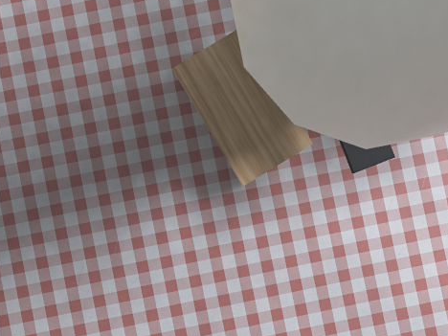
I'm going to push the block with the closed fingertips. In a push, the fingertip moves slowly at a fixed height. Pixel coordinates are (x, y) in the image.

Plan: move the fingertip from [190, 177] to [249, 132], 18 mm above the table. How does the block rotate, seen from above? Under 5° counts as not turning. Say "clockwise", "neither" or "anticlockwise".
anticlockwise
